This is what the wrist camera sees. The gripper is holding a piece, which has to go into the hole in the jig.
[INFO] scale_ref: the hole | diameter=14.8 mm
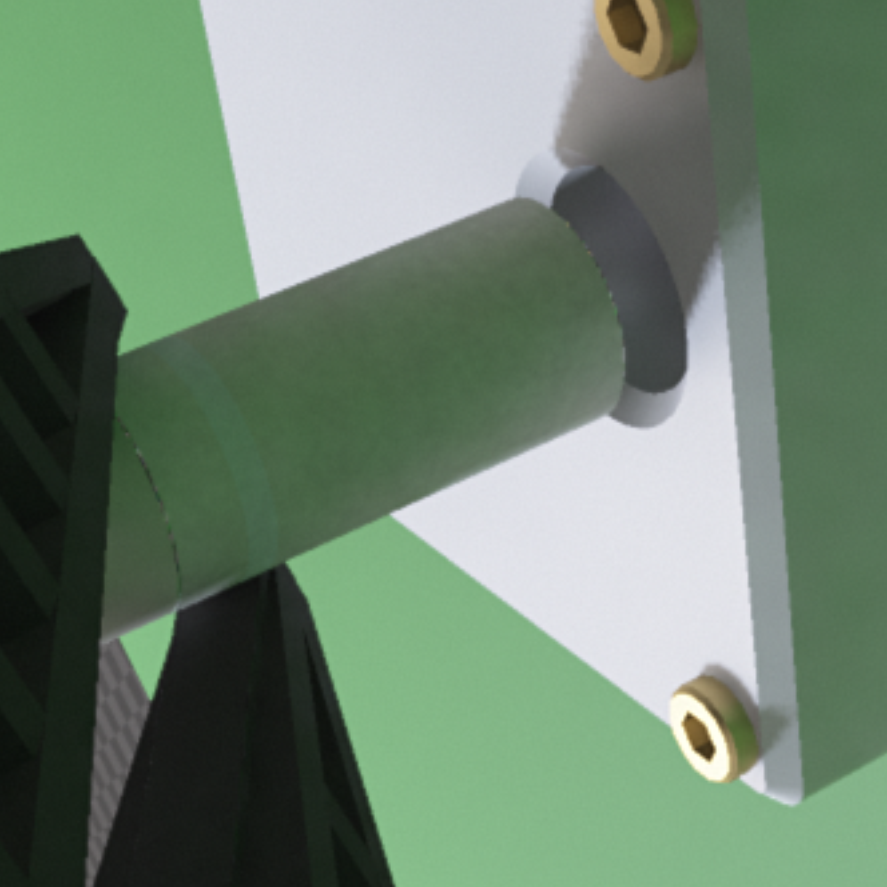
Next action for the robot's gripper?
It's lined up and straight, so push it straight in.
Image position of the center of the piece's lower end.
[559, 307]
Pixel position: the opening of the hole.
[596, 290]
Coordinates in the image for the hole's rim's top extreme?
[549, 178]
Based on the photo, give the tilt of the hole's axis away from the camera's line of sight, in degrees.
61 deg
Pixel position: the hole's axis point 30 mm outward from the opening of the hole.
[160, 476]
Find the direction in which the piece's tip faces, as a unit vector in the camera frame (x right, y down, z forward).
[0.83, -0.38, 0.41]
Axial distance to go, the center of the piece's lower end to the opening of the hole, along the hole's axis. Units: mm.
2.8 mm
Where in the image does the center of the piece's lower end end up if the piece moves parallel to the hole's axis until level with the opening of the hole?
[597, 291]
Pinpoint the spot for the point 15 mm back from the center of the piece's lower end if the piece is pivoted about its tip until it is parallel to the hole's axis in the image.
[347, 397]
